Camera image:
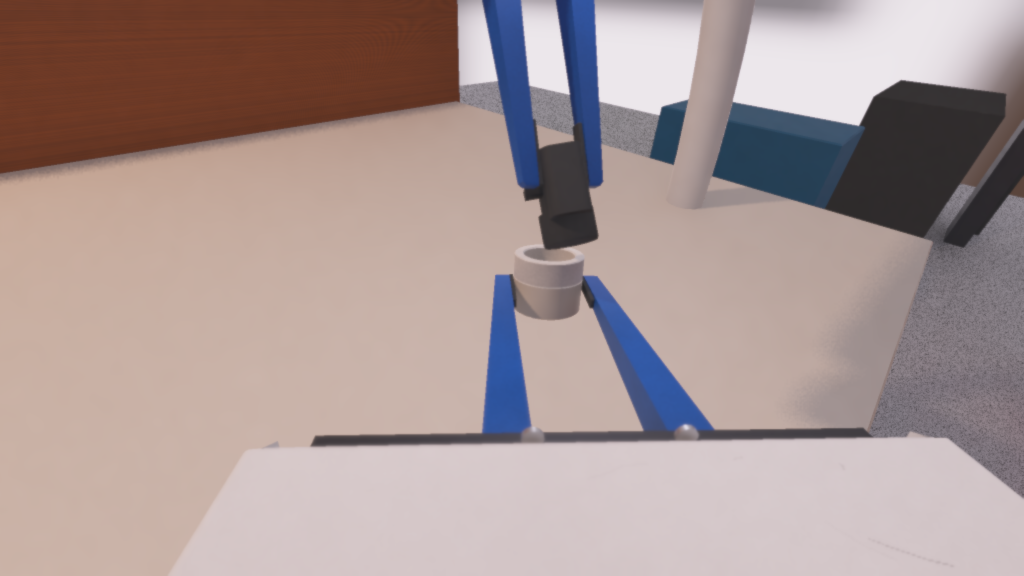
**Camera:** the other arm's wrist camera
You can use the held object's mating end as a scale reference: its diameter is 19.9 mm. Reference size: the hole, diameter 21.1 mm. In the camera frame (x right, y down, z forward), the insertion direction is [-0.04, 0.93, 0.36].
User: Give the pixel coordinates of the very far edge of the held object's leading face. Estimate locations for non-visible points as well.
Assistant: (573, 246)
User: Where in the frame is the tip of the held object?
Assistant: (571, 243)
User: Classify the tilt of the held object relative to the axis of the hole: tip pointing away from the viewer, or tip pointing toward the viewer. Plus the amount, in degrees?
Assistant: Toward, 22 degrees
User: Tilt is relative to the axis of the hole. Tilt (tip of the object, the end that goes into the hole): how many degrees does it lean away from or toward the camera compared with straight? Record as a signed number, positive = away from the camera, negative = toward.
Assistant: -22°
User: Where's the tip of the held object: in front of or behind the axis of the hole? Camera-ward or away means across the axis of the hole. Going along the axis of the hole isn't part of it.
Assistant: In front
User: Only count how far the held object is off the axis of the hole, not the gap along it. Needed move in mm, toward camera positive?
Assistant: -21.5 mm
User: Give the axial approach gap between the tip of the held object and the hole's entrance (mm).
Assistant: 10.3 mm
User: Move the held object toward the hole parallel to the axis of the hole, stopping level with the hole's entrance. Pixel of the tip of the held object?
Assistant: (569, 271)
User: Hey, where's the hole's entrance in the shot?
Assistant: (549, 253)
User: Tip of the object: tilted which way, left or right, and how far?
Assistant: 15° to the right
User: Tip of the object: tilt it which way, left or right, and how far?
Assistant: 15° to the left
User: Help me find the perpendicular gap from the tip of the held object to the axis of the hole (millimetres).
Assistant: 23.0 mm
